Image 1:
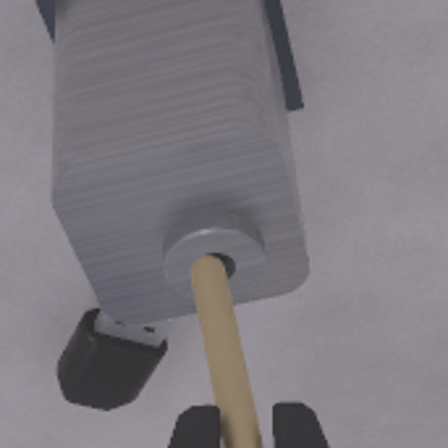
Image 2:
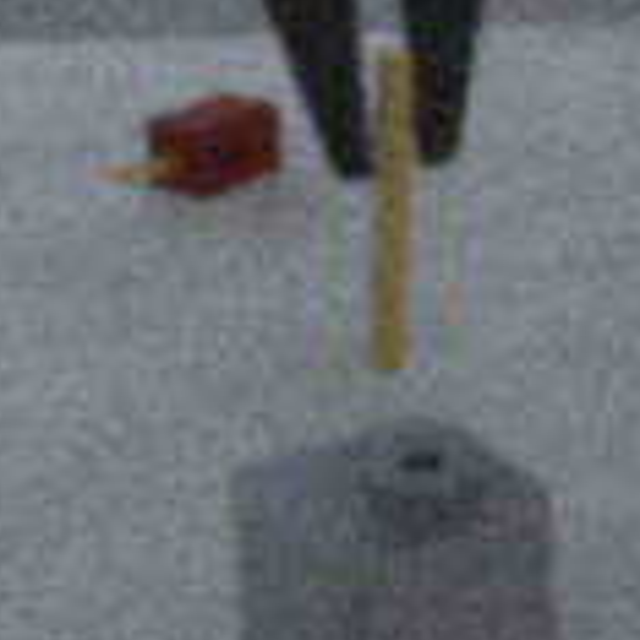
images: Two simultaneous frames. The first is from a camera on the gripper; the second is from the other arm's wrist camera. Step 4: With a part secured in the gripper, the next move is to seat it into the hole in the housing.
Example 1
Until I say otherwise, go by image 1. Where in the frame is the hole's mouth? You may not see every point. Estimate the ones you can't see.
[215, 268]
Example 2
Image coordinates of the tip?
[205, 261]
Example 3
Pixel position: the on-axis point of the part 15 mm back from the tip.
[223, 350]
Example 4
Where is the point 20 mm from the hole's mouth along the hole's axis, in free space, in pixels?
[224, 380]
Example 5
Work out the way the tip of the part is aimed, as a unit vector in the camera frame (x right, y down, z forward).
[-0.16, -0.81, 0.56]
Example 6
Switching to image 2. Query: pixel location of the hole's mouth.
[423, 462]
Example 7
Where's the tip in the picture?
[384, 373]
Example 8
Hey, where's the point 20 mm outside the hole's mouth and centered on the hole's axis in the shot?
[414, 307]
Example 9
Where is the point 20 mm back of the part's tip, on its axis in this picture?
[390, 219]
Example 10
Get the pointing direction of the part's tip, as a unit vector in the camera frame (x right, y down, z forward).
[-0.04, 0.97, 0.22]
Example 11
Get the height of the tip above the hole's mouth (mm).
8
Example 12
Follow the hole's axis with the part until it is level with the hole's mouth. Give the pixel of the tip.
[388, 433]
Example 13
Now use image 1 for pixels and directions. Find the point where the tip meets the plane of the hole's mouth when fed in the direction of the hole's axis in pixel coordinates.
[201, 217]
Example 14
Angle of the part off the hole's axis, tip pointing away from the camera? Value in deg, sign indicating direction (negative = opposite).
-1
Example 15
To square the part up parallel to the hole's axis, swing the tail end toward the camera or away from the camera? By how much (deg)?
1° toward
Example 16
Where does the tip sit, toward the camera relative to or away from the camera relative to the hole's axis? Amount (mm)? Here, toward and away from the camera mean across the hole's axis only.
10 mm toward
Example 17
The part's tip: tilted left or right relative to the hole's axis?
Left
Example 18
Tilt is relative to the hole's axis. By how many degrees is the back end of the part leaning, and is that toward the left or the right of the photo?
5°, toward the right.
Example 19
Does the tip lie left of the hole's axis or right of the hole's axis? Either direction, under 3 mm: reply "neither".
neither
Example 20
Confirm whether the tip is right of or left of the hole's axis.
Left
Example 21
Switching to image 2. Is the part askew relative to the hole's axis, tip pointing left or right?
Left
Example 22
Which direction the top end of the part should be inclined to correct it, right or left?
It should be inclined to the left.
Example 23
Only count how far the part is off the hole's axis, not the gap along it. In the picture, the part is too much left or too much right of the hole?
Too much left
